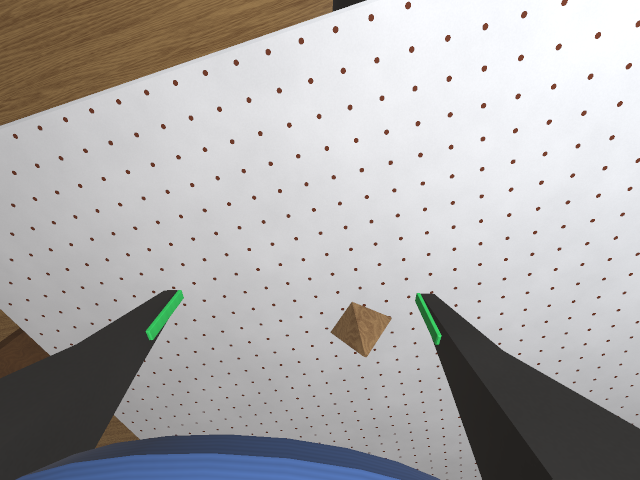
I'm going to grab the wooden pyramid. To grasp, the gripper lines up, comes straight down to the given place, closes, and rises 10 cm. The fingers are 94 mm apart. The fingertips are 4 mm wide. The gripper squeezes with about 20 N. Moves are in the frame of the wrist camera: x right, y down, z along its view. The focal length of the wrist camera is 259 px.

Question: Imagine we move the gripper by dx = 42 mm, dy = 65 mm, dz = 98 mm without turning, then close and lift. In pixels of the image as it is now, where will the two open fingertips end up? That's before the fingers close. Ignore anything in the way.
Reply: (302, 349) and (422, 351)

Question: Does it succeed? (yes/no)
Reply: no
